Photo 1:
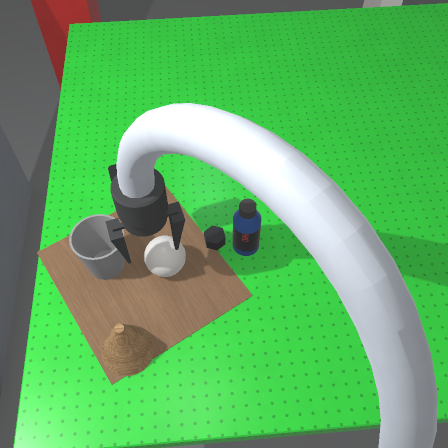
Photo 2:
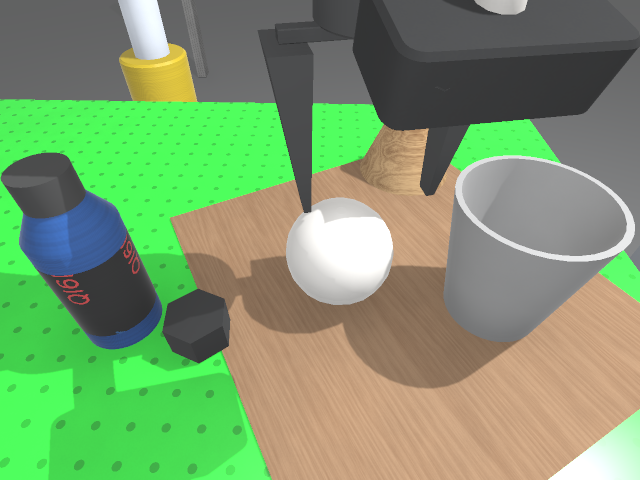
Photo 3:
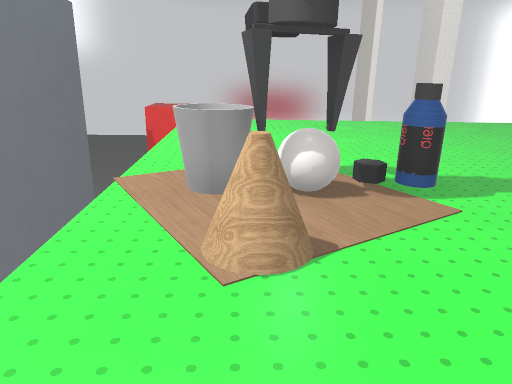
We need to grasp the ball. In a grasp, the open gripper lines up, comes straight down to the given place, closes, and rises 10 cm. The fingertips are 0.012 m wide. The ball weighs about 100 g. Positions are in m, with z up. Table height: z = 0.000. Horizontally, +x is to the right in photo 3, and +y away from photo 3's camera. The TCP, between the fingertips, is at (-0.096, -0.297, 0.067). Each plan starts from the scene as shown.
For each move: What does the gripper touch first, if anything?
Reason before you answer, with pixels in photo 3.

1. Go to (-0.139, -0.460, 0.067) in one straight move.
Path of the gripper's tip: (296, 131) to (256, 168)
Height above the table: 0.067 m to 0.067 m
Nothing is in the way.
Answer: Nothing

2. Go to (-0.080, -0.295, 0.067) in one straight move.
Path of the gripper's tip: (296, 131) to (312, 131)
Height above the table: 0.067 m to 0.067 m
Nothing is in the way.
Answer: Nothing
